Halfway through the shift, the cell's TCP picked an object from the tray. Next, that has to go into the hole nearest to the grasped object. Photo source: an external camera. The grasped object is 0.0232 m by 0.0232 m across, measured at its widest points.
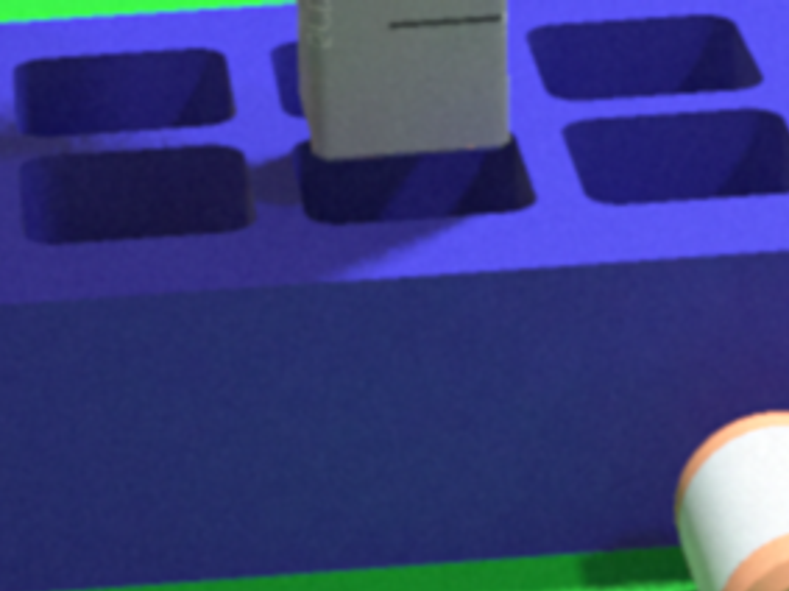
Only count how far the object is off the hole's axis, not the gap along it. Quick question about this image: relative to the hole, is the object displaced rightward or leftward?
It's displaced leftward.
